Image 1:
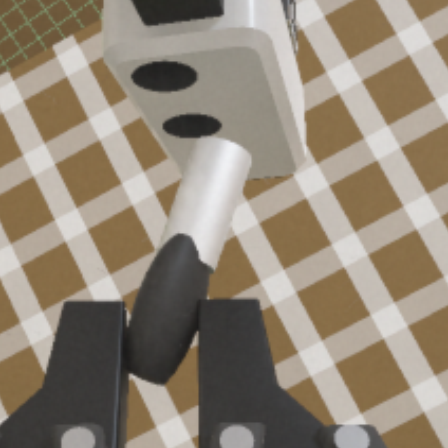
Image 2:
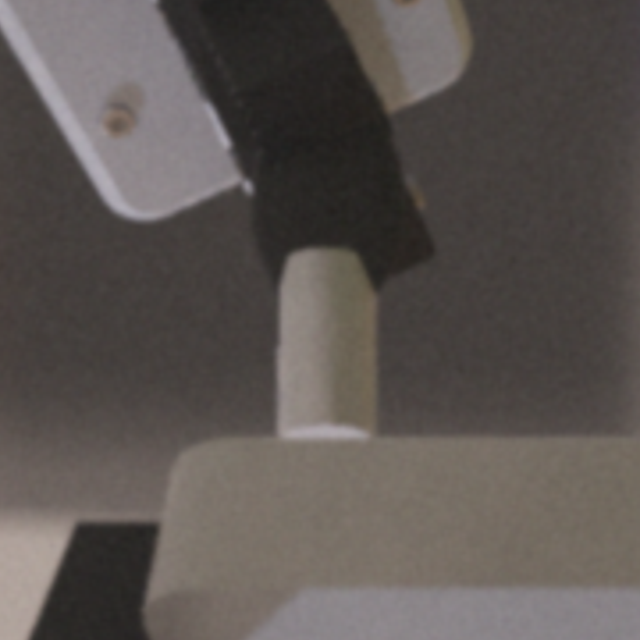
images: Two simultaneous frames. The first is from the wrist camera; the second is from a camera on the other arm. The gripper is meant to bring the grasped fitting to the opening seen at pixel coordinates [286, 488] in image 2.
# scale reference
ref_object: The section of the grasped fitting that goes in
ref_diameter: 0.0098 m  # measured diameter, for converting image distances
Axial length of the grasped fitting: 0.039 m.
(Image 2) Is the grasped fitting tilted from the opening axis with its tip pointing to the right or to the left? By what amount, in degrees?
right, 6.8°
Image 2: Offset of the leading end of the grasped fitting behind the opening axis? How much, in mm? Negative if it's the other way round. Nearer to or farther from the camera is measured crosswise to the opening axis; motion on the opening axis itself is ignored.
9.0
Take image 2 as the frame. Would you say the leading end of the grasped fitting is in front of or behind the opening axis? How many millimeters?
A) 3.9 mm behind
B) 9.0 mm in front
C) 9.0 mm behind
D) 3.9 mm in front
C
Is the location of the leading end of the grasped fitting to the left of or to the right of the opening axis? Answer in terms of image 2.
right
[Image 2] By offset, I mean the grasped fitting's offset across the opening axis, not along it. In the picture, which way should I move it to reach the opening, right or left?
left
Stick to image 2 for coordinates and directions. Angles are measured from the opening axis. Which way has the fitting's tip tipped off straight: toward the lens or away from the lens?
Away from the lens, by 18.1°.
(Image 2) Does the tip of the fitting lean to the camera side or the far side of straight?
It leans to the far side, by 18.1°.
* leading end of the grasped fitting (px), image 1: x=223, y=150
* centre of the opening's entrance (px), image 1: x=164, y=77
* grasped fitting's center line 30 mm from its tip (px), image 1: x=163, y=324
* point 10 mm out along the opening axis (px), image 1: x=164, y=133
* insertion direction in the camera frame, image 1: [-0.01, -0.97, 0.25]
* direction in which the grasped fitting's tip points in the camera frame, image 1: [0.32, -0.92, 0.20]
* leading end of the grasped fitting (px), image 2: x=327, y=442
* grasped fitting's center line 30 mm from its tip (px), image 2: x=328, y=182
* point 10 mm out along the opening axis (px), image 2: x=298, y=406
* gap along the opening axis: 13.5 mm
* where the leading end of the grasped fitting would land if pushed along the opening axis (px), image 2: x=313, y=549
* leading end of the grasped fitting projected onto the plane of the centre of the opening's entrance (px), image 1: x=222, y=73
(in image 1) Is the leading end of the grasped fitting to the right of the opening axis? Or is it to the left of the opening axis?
right
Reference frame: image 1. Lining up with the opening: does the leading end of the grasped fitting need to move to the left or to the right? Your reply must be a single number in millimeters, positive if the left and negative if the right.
9.5
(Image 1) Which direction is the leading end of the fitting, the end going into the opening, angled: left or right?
right
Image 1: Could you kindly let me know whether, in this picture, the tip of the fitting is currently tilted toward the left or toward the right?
The tip is tilted toward the right.
